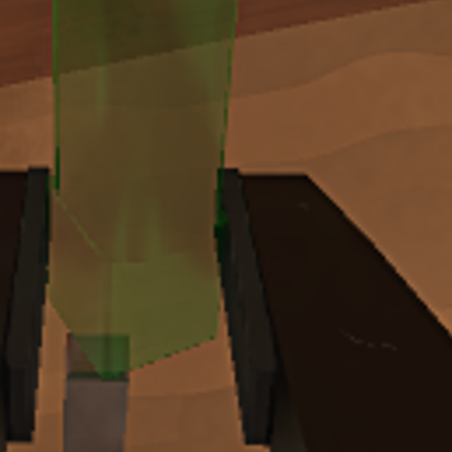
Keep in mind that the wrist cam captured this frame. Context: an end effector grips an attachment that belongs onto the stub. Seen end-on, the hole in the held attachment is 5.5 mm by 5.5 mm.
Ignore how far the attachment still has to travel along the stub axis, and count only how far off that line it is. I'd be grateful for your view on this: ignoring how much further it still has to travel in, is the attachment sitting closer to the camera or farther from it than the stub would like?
closer
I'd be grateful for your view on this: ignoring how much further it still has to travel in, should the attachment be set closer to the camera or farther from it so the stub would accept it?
farther
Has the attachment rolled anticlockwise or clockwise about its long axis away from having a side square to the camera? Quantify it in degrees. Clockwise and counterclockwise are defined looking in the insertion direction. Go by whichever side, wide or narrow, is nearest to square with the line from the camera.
29° anticlockwise
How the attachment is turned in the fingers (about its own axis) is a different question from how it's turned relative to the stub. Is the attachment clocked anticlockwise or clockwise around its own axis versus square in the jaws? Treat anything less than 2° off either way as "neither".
Anticlockwise
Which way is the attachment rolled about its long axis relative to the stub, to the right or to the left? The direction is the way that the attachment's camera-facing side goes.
Right
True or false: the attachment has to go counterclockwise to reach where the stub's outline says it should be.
False.
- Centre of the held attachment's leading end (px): x=131, y=317
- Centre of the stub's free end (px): x=97, y=352
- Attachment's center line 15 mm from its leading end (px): x=136, y=166
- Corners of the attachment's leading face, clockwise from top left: x=44, y=296, x=157, y=256, x=221, y=338, x=103, y=383
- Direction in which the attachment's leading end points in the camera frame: [-0.02, 0.72, 0.69]
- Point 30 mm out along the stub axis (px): x=113, y=36
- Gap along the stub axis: 6 mm
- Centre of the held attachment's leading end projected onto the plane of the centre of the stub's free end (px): x=127, y=369
